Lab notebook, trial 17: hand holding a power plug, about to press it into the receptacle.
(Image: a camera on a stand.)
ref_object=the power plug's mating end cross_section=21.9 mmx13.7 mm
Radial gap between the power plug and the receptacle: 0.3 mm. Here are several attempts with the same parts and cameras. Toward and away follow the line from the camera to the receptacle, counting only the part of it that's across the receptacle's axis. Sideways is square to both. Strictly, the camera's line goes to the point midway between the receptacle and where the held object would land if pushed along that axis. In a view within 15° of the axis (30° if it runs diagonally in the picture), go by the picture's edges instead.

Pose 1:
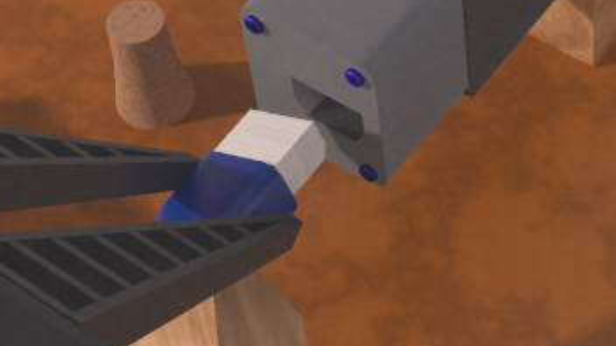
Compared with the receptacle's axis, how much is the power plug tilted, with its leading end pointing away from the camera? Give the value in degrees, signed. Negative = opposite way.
2
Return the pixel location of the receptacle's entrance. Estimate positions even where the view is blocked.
(329, 112)
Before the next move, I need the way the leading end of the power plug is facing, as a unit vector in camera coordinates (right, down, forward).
[0.50, -0.64, 0.59]
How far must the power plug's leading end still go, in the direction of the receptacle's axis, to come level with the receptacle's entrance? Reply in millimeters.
10 mm

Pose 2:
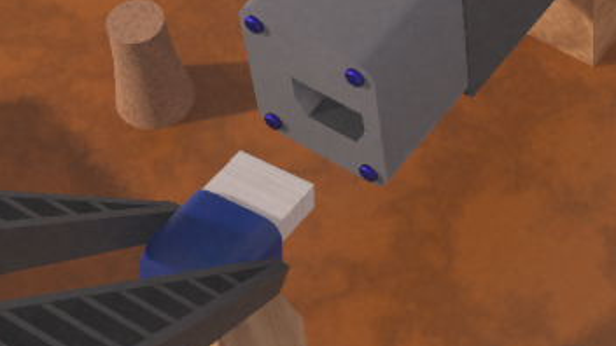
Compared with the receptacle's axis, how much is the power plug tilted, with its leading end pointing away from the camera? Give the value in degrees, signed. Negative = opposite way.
11
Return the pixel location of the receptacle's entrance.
(329, 112)
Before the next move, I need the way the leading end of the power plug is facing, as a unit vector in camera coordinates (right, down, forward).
[0.45, -0.54, 0.71]
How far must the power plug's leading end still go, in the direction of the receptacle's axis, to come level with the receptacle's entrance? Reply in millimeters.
23 mm

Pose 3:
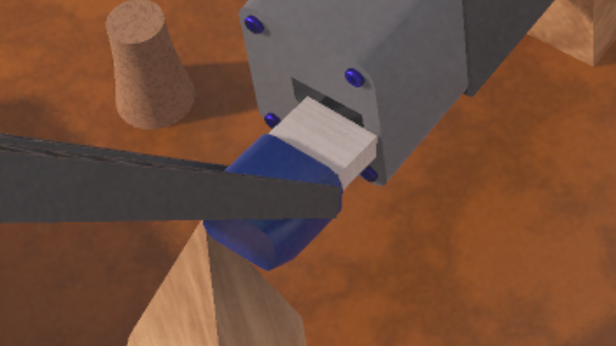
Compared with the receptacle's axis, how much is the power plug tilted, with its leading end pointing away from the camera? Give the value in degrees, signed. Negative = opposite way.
7
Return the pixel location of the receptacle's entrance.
(329, 112)
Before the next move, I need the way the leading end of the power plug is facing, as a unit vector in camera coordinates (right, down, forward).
[0.52, -0.55, 0.65]
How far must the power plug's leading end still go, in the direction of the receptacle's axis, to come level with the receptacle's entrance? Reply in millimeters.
1 mm

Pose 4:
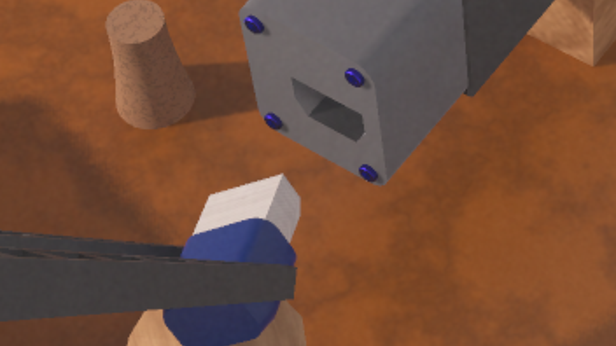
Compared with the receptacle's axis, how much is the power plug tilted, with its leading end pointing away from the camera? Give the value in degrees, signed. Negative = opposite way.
23
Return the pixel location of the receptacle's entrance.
(329, 112)
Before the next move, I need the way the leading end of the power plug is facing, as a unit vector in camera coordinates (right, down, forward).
[0.14, -0.59, 0.80]
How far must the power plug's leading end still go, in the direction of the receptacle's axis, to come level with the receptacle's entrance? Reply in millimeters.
29 mm
